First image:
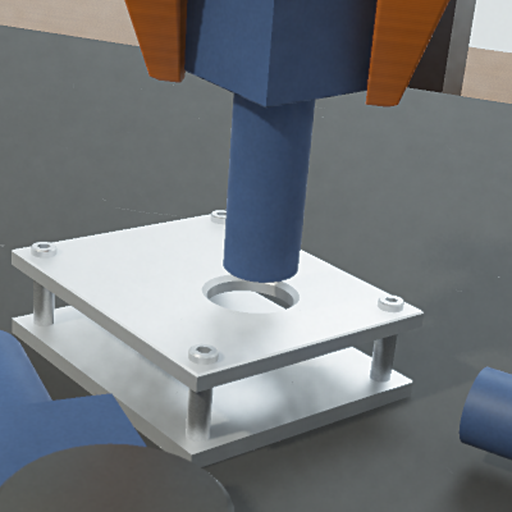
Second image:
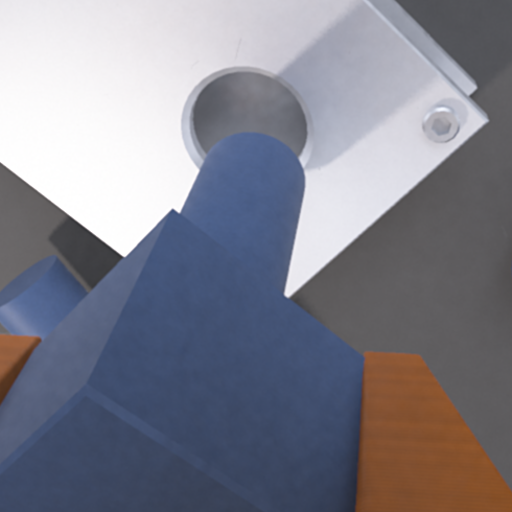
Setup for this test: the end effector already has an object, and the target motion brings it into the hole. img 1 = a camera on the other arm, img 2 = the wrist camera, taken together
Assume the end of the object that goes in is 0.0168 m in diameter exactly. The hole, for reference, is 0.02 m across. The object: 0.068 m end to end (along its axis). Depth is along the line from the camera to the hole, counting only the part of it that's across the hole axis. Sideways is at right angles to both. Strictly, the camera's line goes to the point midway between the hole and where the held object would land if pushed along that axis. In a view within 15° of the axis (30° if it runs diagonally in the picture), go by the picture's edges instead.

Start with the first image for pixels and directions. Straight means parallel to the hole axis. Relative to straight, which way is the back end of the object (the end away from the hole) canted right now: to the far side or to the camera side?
Camera side

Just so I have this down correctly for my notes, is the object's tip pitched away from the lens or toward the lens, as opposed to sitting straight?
Away

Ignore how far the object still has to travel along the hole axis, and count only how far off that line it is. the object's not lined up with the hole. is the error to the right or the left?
to the right

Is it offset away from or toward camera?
Toward
